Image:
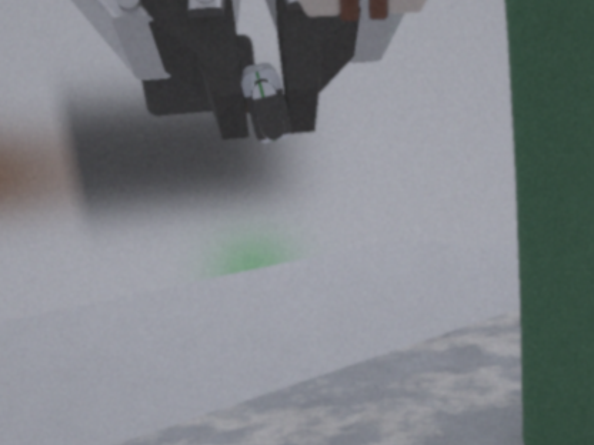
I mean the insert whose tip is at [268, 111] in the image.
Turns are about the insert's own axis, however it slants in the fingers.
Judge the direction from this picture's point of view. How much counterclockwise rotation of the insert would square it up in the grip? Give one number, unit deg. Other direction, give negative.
-8.6
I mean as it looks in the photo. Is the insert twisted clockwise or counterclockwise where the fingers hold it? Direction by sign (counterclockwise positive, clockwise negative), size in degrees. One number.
8.6
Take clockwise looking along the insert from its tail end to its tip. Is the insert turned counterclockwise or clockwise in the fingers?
clockwise
